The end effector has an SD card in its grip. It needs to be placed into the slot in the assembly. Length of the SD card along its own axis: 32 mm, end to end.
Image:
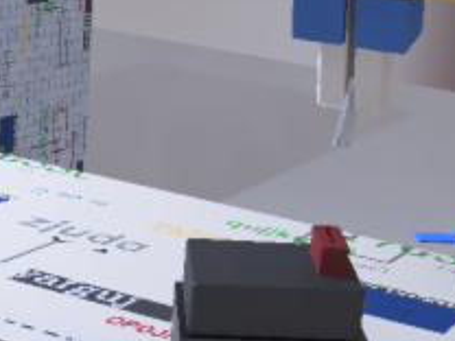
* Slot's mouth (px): (330, 236)
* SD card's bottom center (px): (340, 147)
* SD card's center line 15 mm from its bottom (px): (348, 115)
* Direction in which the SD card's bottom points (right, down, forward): [-0.26, 0.96, 0.05]
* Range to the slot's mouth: 62.8 cm
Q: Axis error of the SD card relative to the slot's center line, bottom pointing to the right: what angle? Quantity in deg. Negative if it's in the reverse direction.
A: -9
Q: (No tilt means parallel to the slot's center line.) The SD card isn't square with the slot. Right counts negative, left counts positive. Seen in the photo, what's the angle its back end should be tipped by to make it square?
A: 9°
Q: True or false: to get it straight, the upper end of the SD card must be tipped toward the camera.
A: True
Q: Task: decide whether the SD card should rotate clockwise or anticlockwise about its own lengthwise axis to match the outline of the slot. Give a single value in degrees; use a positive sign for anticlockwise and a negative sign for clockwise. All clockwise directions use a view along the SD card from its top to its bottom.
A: +24
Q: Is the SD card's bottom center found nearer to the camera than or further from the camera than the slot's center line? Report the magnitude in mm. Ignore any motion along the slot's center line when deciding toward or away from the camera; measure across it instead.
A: Can't tell exactly from this view: probably between 7 mm nearer and 8 mm further. I'd look again from closer, or from another side.
